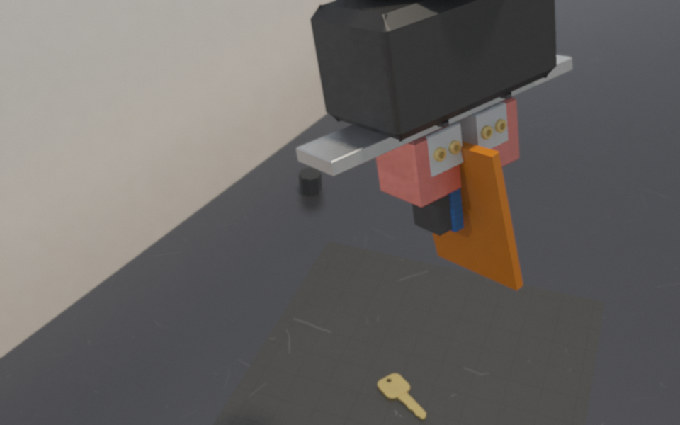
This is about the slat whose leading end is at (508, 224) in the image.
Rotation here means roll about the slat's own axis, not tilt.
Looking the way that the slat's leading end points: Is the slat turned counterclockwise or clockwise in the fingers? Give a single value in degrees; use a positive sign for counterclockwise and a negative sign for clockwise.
-8
